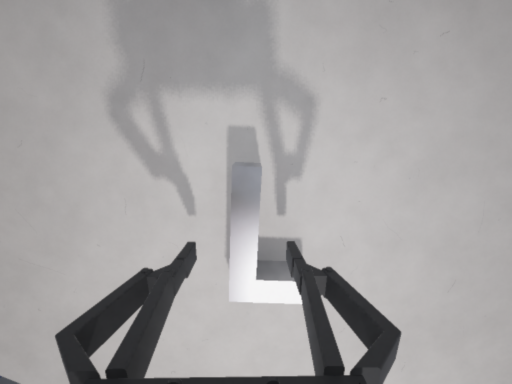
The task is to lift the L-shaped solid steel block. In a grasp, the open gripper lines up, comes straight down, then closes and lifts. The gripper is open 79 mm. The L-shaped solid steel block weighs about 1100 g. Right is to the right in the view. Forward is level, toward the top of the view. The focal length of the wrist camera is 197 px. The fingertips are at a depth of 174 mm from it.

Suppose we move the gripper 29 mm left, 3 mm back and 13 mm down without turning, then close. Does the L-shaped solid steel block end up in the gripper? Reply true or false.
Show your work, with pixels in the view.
Open fingertips: (169, 246) and (253, 246)
Their height above the table: 19 mm
Way in: a finger hits the L-shaped solid steel block at (257, 244).
Answer: false
